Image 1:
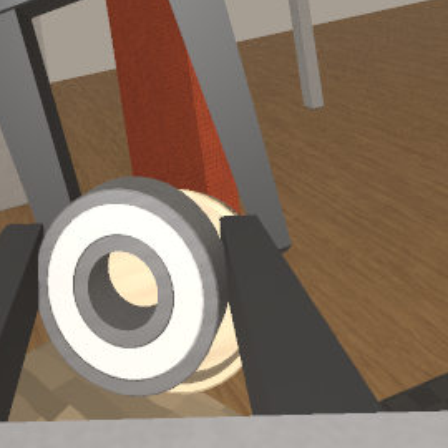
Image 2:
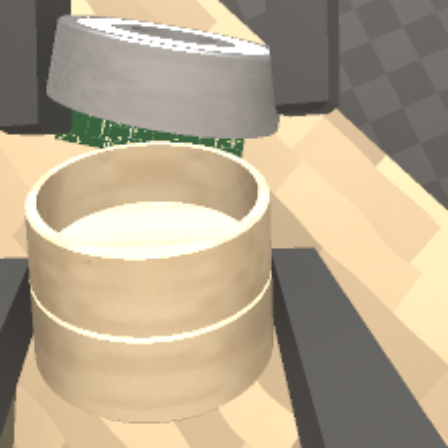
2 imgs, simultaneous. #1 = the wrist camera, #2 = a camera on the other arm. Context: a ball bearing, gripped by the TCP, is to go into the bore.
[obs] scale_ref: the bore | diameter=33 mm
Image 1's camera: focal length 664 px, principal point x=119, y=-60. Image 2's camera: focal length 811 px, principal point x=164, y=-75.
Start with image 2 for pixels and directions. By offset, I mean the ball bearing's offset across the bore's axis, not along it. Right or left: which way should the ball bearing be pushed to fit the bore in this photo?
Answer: It should be pushed to the left.
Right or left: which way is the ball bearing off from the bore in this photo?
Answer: It's off to the right.
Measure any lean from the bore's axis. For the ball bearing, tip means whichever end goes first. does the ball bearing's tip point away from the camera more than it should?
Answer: no
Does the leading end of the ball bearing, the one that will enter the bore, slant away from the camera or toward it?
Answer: toward
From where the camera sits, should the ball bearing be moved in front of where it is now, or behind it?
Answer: behind
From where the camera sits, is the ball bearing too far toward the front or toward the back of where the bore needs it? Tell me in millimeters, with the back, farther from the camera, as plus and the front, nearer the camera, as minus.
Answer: -5 mm
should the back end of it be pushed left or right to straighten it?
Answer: left
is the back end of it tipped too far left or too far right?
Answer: right
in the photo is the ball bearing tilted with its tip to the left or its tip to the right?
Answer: left
